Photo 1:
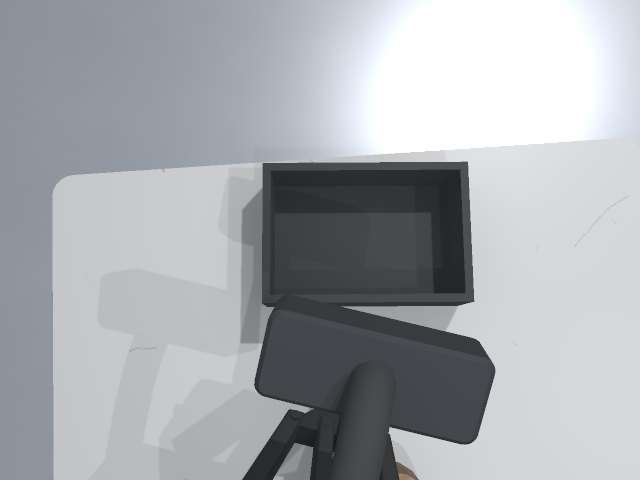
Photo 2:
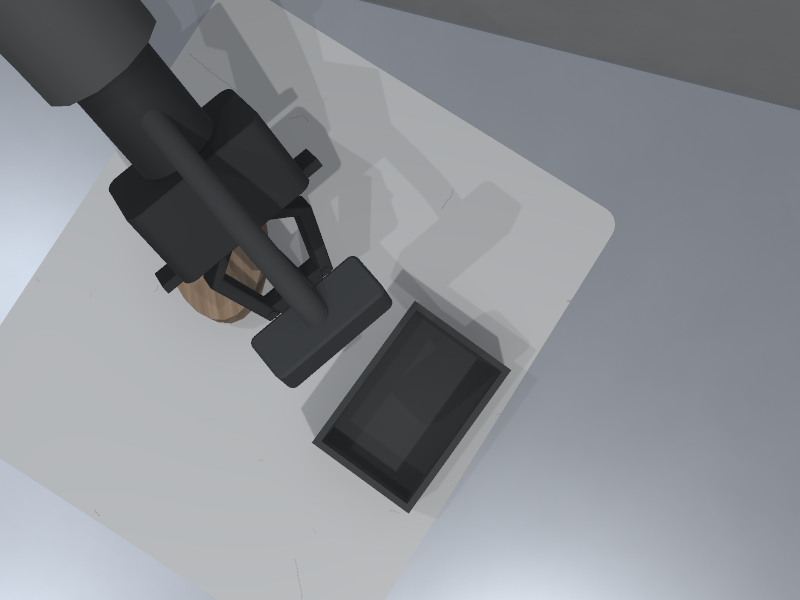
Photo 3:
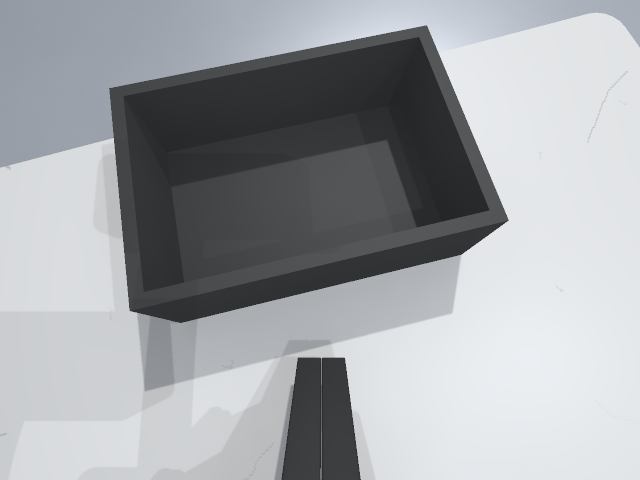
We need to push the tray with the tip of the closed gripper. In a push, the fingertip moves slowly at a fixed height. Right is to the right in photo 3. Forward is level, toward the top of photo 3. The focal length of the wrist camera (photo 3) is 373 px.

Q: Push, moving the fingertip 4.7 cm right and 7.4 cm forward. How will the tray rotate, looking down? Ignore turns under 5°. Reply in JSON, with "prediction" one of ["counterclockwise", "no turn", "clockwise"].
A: {"prediction": "counterclockwise"}

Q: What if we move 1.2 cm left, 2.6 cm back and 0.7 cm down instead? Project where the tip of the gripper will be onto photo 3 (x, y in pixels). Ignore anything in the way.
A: (280, 460)

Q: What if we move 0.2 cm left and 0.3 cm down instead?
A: (314, 373)

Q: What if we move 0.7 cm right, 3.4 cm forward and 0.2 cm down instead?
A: (342, 267)

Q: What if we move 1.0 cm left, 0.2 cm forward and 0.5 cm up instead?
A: (288, 368)
